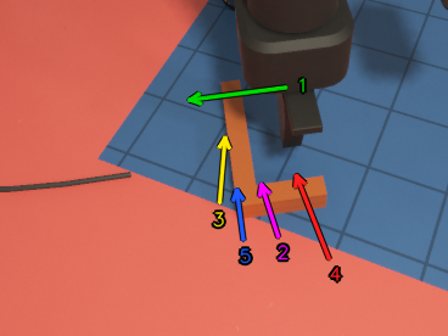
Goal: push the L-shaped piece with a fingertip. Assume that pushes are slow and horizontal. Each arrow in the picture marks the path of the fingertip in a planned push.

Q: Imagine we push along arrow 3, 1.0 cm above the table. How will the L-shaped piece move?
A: It slides along with almost no turn.
